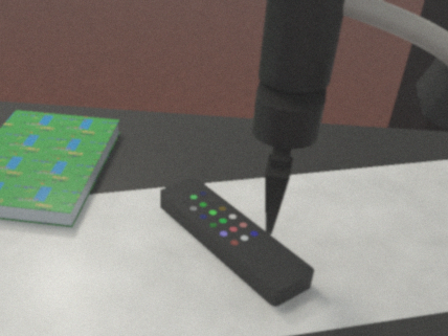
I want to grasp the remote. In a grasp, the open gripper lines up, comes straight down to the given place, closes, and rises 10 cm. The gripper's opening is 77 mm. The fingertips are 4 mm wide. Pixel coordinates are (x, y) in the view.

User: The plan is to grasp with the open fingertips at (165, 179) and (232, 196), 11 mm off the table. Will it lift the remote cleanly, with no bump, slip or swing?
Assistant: No
